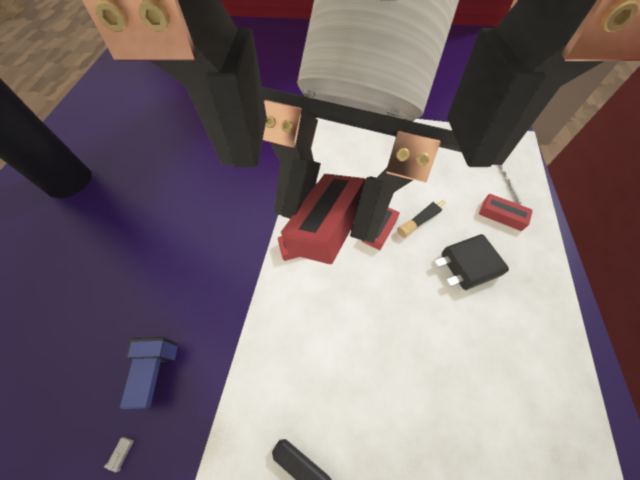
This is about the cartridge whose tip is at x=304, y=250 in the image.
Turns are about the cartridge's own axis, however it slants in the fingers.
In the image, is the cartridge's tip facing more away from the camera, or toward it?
Toward

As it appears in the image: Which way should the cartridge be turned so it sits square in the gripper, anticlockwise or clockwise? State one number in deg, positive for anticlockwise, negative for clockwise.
-15

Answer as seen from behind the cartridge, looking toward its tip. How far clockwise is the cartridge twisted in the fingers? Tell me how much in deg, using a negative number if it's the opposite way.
15
